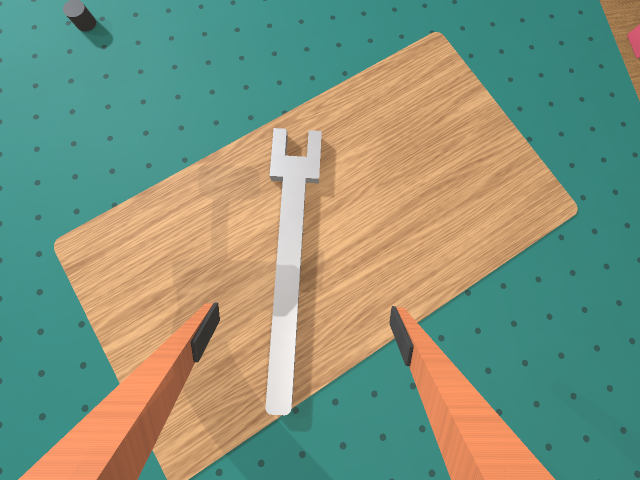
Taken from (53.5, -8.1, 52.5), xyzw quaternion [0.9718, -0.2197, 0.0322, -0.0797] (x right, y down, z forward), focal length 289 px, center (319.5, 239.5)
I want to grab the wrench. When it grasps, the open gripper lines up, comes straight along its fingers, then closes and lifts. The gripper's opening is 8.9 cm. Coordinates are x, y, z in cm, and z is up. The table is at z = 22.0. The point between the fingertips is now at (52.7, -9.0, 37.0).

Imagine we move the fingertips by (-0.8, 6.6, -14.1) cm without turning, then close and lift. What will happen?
It's held firmly, and lifts cleanly.

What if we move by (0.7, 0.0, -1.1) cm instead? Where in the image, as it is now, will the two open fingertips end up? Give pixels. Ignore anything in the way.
(237, 304) and (396, 307)

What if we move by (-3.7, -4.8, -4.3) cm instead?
(214, 402) and (355, 404)

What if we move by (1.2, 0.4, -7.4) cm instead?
(261, 293) and (375, 295)

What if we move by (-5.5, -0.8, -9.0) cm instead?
(194, 343) and (305, 345)
